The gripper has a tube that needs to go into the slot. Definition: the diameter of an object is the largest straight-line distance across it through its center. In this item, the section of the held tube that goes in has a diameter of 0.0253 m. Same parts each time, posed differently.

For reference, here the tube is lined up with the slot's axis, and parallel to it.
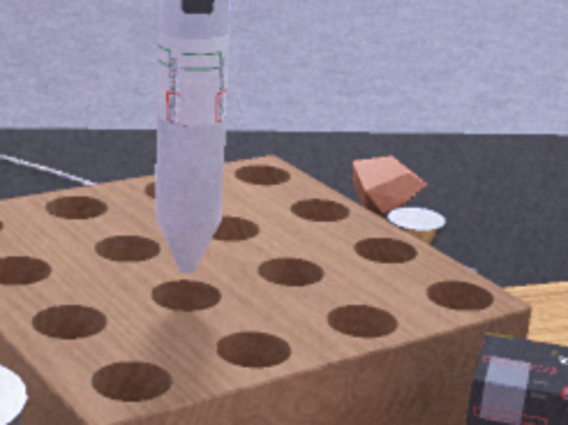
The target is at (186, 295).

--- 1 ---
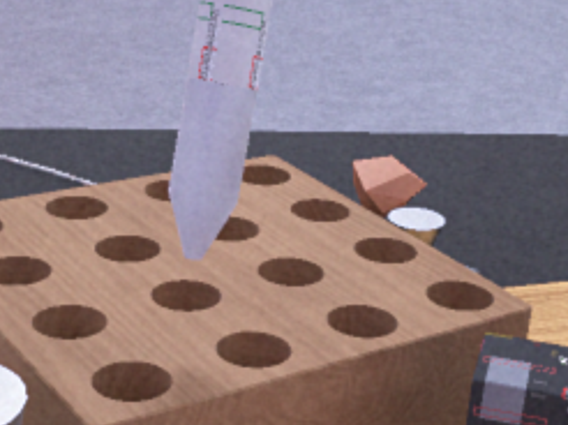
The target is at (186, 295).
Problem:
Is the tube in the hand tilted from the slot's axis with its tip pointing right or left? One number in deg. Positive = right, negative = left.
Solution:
-8
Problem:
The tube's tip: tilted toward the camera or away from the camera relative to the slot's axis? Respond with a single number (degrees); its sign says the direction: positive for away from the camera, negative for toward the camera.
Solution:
-17
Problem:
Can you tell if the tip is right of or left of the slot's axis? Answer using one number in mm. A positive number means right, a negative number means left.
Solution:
2.1
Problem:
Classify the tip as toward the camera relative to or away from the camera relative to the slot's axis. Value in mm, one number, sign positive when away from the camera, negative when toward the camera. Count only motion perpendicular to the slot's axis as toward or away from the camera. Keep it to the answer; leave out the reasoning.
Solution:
-30.9
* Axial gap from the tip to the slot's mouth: 30.3 mm

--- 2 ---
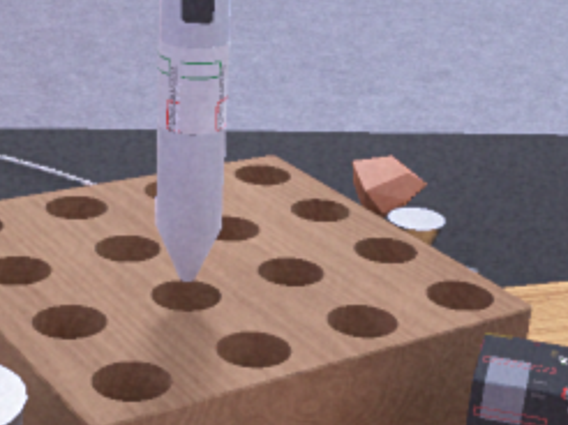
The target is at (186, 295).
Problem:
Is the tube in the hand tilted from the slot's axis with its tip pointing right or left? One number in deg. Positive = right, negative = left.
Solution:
0
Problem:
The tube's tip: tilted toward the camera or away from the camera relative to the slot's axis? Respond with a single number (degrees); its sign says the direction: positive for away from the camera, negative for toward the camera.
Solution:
0
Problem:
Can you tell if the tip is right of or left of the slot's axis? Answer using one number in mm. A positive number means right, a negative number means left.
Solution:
0.3
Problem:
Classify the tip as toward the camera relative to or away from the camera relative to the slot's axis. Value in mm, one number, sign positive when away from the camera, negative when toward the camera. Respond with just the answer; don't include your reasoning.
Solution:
0.0
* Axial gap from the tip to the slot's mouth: 7.5 mm

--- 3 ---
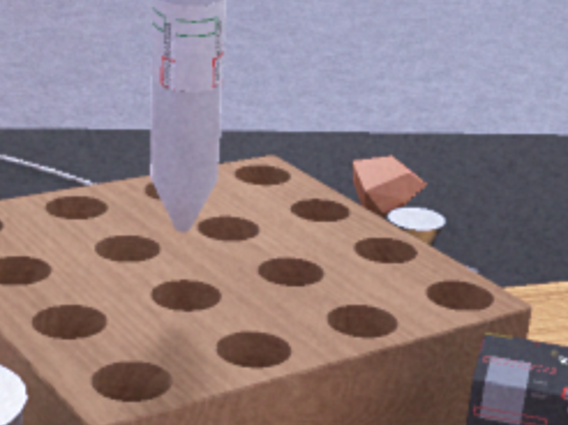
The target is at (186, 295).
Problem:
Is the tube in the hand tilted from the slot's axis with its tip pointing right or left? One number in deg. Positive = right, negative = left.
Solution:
0
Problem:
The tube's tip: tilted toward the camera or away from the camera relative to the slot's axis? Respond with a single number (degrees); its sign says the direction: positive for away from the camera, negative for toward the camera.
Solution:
9
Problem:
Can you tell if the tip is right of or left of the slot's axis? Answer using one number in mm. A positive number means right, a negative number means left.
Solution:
-2.1
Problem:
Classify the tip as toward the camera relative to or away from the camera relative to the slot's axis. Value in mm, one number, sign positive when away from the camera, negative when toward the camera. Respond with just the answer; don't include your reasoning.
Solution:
-0.1
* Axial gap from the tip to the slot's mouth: 29.1 mm

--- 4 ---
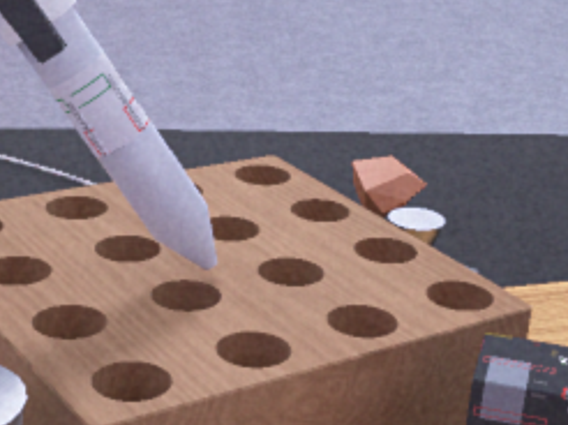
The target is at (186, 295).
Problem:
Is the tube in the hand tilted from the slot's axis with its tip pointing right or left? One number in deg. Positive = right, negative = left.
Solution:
35
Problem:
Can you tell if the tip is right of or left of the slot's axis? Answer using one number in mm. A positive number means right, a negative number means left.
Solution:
9.6
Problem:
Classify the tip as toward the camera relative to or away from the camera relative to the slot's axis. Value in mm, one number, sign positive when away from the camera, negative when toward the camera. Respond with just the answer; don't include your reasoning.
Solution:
17.6
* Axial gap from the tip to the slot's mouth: 5.3 mm

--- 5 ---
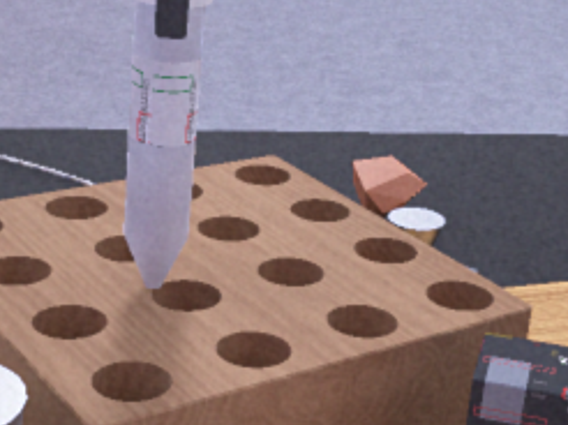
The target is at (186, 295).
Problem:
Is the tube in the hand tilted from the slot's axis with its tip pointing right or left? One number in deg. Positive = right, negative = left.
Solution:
-2
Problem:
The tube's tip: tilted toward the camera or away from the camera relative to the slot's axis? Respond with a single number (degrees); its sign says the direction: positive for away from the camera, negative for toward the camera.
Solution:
0
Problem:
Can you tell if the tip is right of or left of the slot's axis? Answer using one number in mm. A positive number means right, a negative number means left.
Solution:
-13.2
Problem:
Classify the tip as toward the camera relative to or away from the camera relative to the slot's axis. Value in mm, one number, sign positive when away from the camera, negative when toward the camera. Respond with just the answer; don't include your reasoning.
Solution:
7.1
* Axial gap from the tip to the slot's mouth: 0.4 mm

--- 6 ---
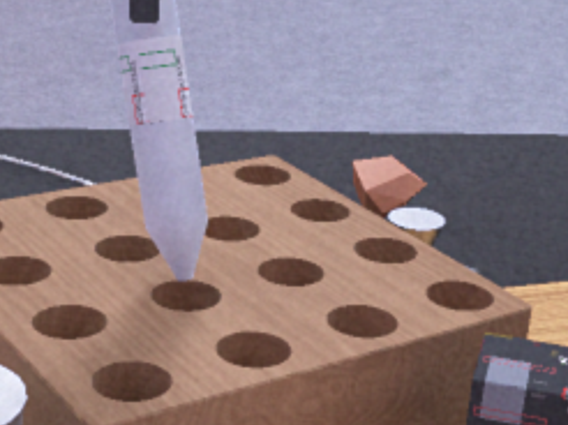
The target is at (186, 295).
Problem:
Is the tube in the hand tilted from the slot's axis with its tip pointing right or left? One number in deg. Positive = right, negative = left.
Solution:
10
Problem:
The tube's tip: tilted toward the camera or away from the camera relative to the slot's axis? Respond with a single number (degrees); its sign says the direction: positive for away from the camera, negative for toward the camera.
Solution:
-18
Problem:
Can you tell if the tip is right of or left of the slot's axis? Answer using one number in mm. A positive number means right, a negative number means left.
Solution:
-0.5
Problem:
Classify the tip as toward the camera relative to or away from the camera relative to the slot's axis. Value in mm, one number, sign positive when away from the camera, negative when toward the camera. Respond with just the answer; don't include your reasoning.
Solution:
12.2
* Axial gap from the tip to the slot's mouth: 1.2 mm

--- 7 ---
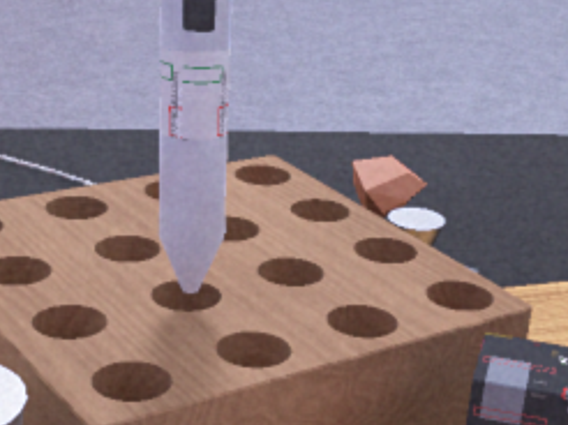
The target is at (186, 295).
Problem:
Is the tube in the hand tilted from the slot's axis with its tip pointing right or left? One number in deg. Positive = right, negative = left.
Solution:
1
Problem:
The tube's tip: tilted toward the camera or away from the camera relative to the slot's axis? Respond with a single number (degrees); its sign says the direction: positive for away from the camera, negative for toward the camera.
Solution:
-4
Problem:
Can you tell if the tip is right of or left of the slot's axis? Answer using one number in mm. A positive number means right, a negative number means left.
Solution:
1.6
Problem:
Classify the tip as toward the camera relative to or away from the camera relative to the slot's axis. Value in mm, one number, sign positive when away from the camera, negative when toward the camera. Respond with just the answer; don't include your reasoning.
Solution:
-5.1
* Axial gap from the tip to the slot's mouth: 4.8 mm
